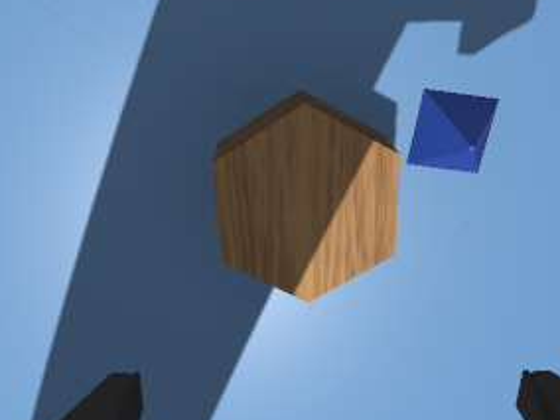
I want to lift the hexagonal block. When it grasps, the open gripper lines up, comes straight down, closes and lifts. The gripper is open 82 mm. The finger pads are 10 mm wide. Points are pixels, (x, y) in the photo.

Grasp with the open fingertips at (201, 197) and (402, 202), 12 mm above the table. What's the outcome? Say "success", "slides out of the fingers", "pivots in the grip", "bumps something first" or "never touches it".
success
